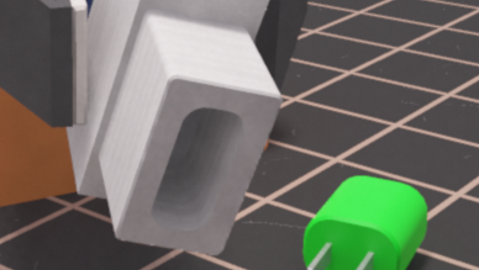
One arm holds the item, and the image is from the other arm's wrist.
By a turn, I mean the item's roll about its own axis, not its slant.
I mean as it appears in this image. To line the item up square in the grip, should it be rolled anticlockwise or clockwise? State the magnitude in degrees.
Anticlockwise, 15°
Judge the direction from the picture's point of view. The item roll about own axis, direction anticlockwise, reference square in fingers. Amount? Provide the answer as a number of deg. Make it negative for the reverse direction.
-15
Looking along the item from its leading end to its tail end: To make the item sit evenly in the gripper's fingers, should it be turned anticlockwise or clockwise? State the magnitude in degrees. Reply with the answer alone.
Anticlockwise, 15°
